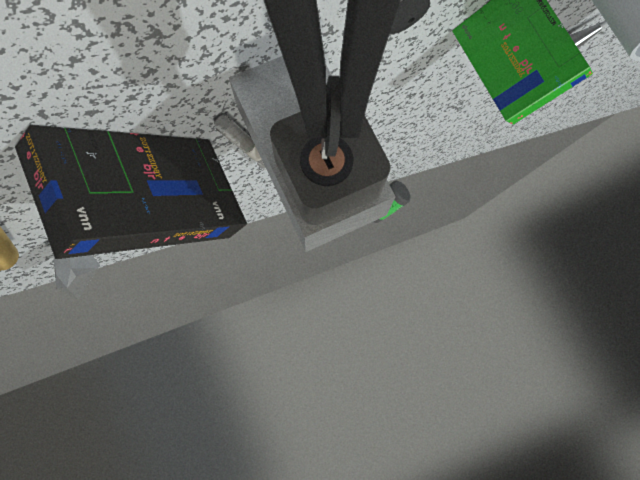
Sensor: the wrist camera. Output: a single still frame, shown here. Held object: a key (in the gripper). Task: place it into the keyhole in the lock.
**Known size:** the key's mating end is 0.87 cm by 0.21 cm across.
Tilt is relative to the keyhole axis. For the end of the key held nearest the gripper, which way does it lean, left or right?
right

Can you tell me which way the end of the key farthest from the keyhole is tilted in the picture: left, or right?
Right

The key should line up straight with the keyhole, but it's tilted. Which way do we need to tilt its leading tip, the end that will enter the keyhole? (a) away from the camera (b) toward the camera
b

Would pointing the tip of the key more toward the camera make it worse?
No

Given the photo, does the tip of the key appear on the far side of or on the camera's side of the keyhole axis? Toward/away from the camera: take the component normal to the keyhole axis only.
Far side

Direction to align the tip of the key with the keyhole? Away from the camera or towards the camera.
Towards

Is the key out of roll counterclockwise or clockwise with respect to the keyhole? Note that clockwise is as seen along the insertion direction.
Clockwise

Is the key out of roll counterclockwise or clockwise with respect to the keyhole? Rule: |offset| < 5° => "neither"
Clockwise
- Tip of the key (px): x=323, y=150
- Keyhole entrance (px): x=326, y=159
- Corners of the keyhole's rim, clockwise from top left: x=319, y=150, x=324, y=148, x=334, y=167, x=328, y=169
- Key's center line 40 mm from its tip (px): x=333, y=110
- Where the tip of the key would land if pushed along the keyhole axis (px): x=323, y=152
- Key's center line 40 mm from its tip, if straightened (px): x=326, y=103
